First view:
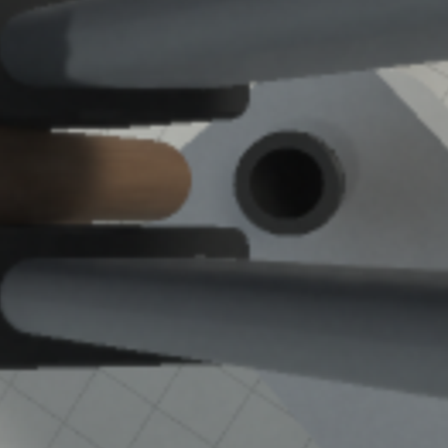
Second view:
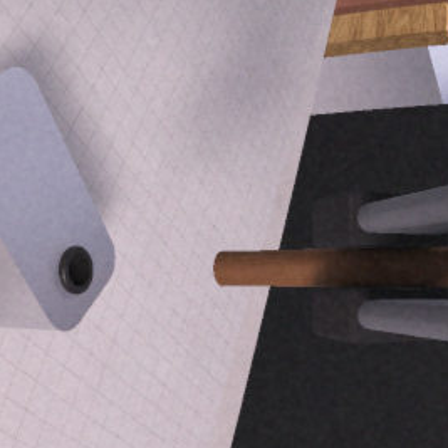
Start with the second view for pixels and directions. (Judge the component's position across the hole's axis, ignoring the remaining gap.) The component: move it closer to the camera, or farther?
Closer
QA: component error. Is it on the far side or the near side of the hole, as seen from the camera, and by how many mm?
Far side, 3.4 mm
